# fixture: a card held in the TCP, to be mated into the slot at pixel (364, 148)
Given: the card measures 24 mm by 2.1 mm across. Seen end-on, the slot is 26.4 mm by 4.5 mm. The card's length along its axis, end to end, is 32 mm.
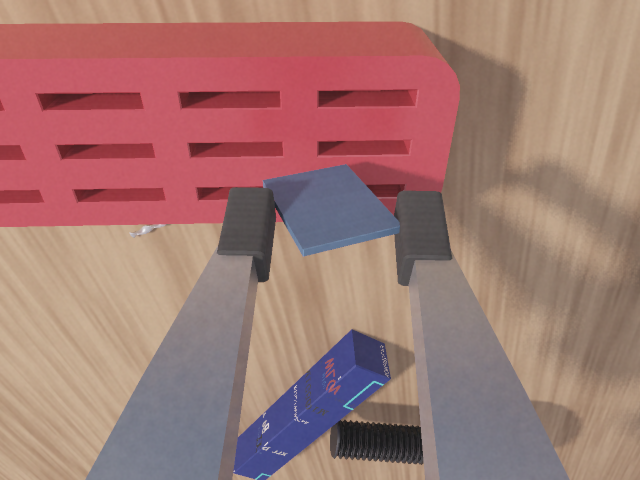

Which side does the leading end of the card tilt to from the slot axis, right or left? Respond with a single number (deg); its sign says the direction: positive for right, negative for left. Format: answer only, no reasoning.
-19
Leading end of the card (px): x=305, y=174
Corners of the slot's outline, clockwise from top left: x=318, y=142, x=411, y=140, x=409, y=154, x=318, y=156
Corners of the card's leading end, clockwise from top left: x=262, y=179, x=346, y=163, x=345, y=170, x=263, y=186
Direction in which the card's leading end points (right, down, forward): [-0.36, -0.56, 0.75]
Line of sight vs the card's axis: 34°
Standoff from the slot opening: 10.3 mm
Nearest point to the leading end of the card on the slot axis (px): x=368, y=166
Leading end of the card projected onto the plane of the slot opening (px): x=305, y=156
